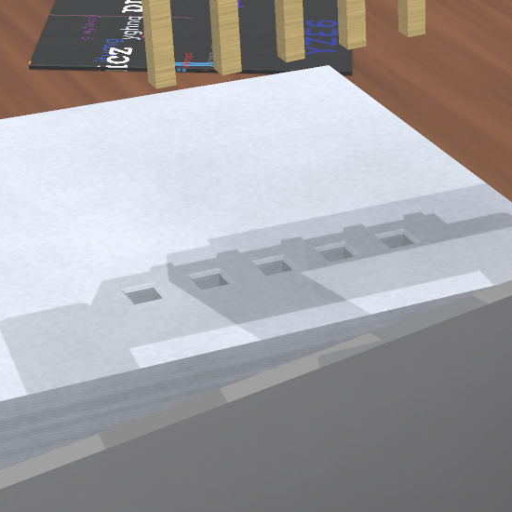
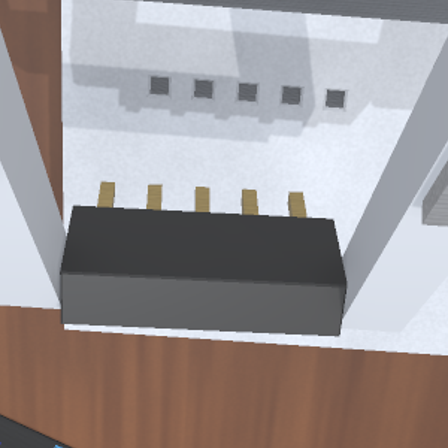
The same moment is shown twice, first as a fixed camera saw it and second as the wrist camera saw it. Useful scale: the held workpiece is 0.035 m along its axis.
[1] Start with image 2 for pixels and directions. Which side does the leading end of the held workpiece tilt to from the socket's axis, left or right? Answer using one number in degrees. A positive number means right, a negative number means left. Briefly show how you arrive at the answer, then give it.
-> Leading end at (202, 193)
30 mm back along its center line: (202, 286)
If it were straight, that would be at (194, 283)
The difference has a component of 8.2 px right
At about 6.75 px/mm, that's 8.2 / 6.75 = 1.2 mm
Its tail end leans asin(1.2 / 30) = 2° that way, so its leading end points left
Answer: -2
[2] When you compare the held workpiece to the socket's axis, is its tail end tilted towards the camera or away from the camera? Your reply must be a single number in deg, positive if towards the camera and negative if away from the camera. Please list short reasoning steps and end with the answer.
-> Leading end at (202, 193)
30 mm back along its center line: (202, 286)
If it were straight, that would be at (194, 283)
The difference has a component of 2.9 px away from the camera
At about 5.8 px/mm, that's 2.9 / 5.8 = 0.5 mm
Its tail end leans asin(0.5 / 30) = 1° that way, so its leading end points towards the camera
Answer: -1
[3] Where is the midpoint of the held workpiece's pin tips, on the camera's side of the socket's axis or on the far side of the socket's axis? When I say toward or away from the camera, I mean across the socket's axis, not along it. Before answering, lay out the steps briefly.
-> Image 2: leading end at (202, 193), socket at (247, 93)
Image 1: leading end at (291, 57), socket at (275, 264)
Let g be the gap along the axis, d the offset away from image 2's camera, and s the offset to the right in image 2
s ≈ -7.2 mm
In image 2 it looks 16.6 mm out along the axis: 0.36 g + 0.93 d + 0.05 s = 16.6
In image 1 it looks 24.1 mm out along the axis: 0.89 g + 0.41 d - 0.2 s = 24.1
Solving: g = 20.8 mm, d = 10.2 mm
Answer: Far side
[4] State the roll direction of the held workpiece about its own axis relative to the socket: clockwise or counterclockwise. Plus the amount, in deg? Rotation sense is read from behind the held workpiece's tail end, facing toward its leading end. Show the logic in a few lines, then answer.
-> Across its leading end, its midline runs from (100, 187) to (302, 198)
Matched to the socket, that would run from (100, 187) to (302, 198)
So it's rolled about 0°
Answer: 0 degrees
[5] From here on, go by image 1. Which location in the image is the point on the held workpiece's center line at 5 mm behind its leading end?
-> (289, 16)
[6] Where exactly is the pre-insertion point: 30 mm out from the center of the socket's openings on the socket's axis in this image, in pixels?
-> (274, 18)
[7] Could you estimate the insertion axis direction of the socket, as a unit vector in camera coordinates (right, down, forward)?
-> [-0.04, 0.89, 0.46]
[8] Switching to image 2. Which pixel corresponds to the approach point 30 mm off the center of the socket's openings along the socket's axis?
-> (247, 163)
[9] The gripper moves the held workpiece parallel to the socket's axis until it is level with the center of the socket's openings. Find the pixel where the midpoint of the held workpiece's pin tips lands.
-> (206, 143)
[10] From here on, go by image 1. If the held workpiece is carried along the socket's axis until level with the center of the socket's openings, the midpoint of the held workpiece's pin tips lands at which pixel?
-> (291, 217)
